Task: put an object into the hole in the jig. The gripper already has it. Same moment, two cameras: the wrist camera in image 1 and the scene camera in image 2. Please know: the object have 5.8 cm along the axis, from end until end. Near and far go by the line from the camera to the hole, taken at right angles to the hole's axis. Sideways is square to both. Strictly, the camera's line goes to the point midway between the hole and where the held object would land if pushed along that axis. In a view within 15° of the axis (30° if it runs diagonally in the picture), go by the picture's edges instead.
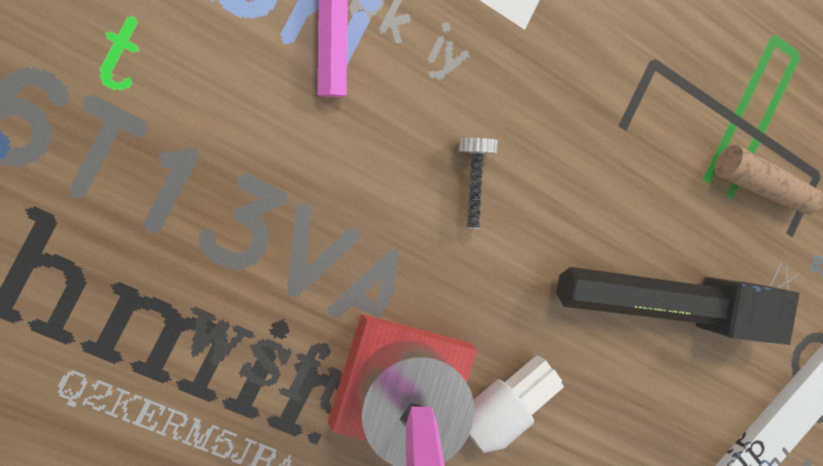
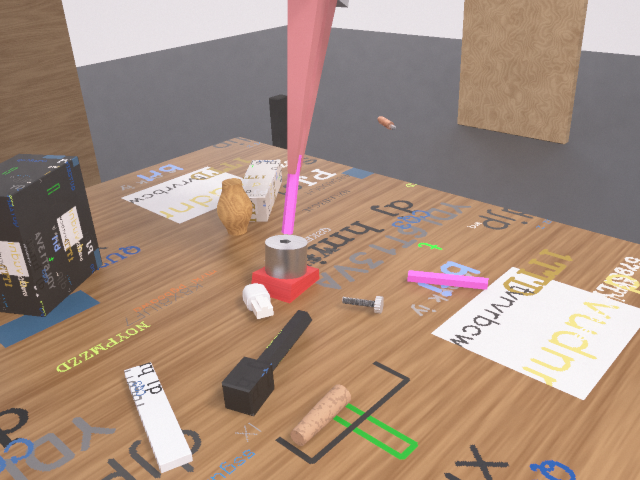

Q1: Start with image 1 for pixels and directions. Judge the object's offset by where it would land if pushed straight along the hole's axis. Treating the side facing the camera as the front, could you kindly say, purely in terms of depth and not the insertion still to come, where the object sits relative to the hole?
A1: In front of it

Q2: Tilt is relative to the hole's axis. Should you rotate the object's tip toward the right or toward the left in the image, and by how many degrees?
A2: Toward the left, 6.4°

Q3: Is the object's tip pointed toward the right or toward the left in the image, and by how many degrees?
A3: Toward the right, 6.4°

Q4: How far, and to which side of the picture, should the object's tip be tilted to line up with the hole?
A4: 6.4° to the left

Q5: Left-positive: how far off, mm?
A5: -1.1 mm

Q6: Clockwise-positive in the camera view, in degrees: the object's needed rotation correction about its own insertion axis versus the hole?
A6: 17.3°

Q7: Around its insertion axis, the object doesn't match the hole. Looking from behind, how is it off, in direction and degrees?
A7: Counter-clockwise by 17.3°

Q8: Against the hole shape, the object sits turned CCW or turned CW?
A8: CCW

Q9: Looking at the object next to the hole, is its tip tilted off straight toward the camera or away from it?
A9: Its tip is tilted off away from the camera.

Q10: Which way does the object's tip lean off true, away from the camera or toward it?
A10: Away

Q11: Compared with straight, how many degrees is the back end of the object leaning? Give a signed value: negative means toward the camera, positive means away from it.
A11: -6.8°
